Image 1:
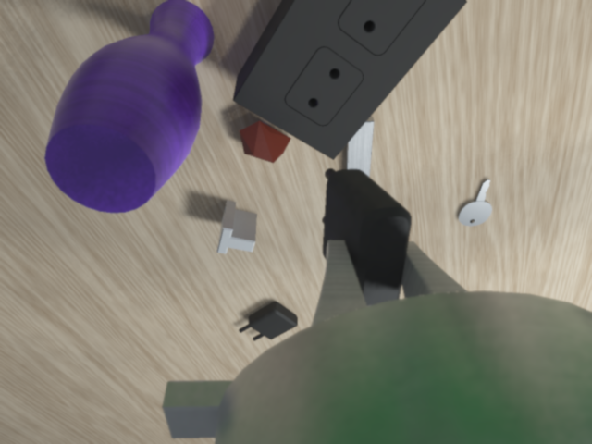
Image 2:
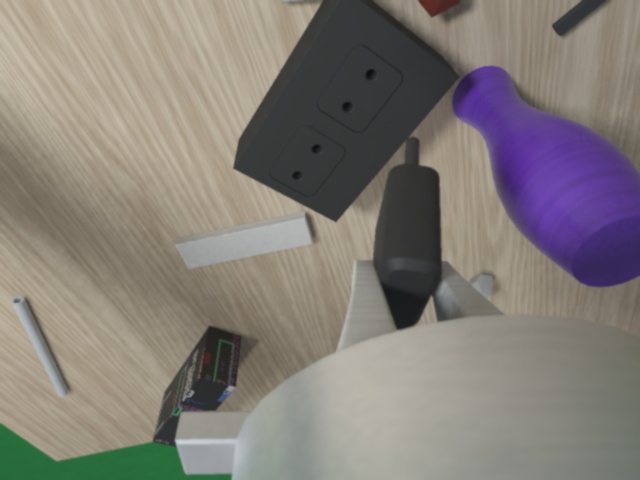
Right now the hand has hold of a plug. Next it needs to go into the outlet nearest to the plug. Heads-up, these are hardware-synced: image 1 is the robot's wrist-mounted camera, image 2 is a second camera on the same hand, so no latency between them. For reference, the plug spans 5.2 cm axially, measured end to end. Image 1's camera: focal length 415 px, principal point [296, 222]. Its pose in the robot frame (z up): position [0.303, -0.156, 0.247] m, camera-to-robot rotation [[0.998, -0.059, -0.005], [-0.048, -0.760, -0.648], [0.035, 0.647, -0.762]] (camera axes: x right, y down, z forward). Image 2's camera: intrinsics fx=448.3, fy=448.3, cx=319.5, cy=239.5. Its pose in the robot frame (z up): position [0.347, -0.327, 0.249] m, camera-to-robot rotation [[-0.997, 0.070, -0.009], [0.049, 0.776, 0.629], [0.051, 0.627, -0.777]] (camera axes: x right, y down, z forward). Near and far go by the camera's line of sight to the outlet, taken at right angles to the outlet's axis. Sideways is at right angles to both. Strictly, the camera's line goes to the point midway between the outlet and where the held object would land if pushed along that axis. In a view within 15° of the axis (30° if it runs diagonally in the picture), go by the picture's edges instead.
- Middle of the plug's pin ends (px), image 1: [328, 196]
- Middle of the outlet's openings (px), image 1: [323, 88]
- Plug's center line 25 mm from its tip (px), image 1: [350, 225]
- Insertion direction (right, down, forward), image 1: [-0.03, -0.65, 0.76]
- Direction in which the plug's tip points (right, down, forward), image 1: [-0.22, -0.43, 0.88]
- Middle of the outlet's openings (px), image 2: [359, 91]
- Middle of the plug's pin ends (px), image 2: [406, 163]
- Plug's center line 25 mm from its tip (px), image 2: [404, 221]
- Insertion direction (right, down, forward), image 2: [-0.05, -0.63, 0.78]
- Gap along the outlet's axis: 85 mm
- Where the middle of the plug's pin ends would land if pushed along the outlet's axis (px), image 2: [370, 75]
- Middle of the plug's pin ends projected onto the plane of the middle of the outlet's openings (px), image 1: [313, 102]

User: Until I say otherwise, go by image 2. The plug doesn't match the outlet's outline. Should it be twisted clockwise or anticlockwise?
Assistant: clockwise

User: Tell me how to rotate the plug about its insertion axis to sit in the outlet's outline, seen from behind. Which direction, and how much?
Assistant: Clockwise, 30.9 degrees

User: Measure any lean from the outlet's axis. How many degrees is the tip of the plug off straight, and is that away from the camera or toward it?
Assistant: 8.8°, toward the camera

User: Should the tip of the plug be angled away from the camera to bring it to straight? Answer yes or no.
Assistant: yes

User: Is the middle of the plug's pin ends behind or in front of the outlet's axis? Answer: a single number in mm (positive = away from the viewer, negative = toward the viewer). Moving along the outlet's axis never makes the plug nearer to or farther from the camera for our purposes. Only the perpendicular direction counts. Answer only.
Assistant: -5

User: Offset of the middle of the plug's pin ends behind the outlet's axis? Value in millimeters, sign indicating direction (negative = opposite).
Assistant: -5

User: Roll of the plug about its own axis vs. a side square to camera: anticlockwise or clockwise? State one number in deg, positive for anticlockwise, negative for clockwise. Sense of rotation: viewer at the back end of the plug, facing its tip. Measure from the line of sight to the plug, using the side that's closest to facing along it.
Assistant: -9.7

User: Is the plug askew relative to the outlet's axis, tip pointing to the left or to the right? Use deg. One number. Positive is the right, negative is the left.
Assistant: 15.7

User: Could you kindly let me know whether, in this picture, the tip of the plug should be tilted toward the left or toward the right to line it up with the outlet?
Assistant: The tip should be tilted toward the left.

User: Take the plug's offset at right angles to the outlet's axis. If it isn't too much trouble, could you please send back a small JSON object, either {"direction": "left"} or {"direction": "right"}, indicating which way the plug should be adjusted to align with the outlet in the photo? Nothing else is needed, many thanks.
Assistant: {"direction": "left"}

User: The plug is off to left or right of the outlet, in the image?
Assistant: Right

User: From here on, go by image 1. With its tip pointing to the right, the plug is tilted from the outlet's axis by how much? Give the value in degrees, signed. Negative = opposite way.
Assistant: -13.7
